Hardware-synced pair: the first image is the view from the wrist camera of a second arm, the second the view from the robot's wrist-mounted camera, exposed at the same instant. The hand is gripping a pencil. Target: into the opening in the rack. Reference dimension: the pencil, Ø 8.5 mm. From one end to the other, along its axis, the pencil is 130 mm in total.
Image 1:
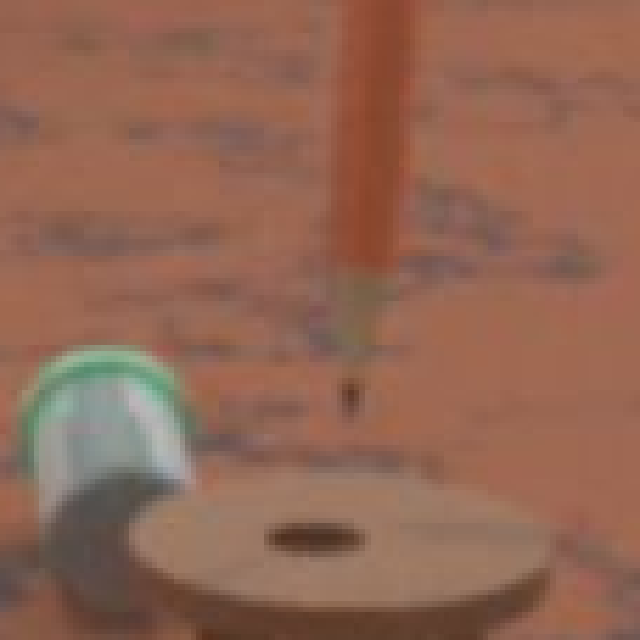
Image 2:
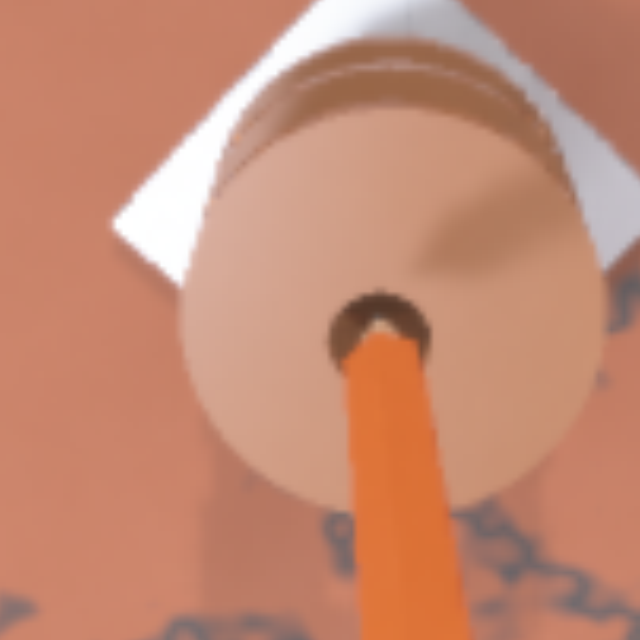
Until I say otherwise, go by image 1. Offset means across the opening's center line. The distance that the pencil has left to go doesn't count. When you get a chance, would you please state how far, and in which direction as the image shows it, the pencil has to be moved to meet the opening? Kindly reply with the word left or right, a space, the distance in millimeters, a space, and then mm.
left 3.6 mm

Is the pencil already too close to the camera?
No

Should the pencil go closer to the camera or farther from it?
Closer

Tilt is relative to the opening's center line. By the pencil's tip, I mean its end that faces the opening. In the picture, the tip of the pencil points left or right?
left
